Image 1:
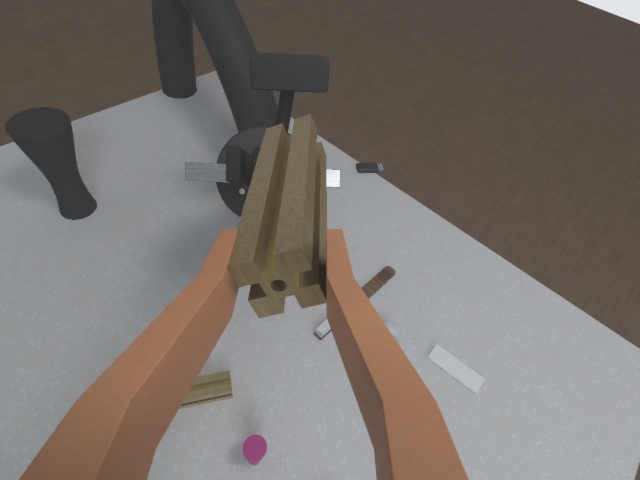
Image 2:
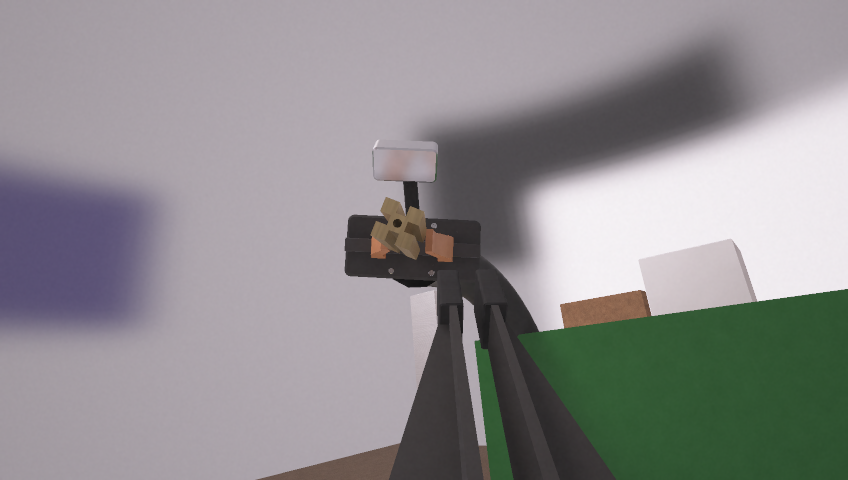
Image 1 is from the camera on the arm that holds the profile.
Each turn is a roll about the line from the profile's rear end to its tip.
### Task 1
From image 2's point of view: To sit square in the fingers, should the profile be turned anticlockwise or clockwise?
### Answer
Anticlockwise
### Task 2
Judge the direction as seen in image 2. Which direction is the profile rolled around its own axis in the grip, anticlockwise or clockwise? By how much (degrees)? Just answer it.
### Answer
Clockwise, 18°
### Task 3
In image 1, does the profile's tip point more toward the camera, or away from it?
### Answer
Away
